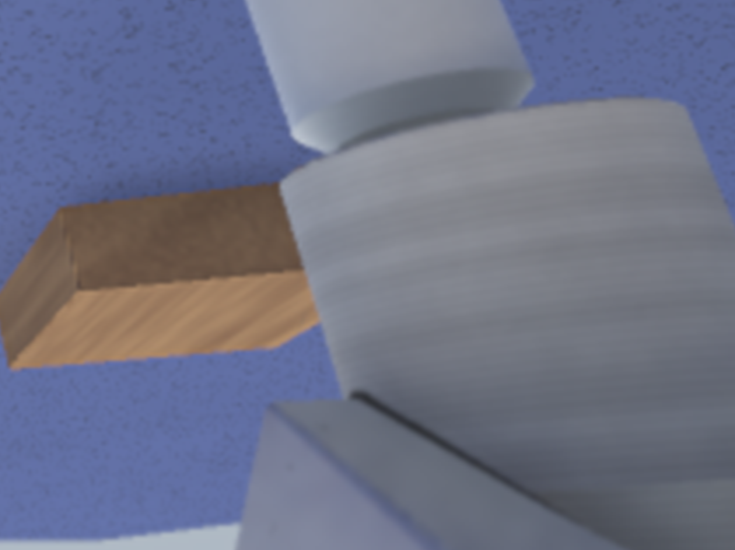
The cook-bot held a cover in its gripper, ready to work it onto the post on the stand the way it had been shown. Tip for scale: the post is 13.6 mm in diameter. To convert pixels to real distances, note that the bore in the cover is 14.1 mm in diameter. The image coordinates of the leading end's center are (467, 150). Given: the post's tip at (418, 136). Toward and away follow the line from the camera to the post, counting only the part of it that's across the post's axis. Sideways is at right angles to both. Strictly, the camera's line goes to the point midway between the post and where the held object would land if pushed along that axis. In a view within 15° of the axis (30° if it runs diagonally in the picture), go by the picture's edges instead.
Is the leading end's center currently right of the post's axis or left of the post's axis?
right
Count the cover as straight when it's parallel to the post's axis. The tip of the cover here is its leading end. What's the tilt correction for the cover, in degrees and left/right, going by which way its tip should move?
2° left
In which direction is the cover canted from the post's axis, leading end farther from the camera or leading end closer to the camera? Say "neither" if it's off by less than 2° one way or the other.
closer
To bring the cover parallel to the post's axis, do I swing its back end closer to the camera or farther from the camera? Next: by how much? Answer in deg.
closer, 4°
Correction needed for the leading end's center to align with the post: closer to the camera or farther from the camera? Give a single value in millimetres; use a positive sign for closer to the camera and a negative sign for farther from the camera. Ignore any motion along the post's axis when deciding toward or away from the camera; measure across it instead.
-3.8
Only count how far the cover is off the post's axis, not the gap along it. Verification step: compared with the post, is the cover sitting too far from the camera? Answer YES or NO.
NO
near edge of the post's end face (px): (410, 117)
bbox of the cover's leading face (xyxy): [278, 95, 684, 194]
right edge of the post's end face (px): (507, 116)
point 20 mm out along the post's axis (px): (531, 425)
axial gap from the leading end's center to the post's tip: 2.7 mm
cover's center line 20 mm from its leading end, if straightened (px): (591, 459)
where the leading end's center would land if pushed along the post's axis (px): (451, 112)
